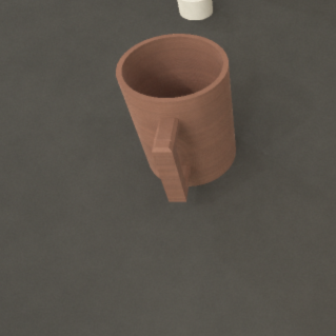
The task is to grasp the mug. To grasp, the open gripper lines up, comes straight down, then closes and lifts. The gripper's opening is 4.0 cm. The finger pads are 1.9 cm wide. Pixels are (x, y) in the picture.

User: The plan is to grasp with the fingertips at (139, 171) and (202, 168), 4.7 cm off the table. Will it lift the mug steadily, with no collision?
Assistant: Yes.
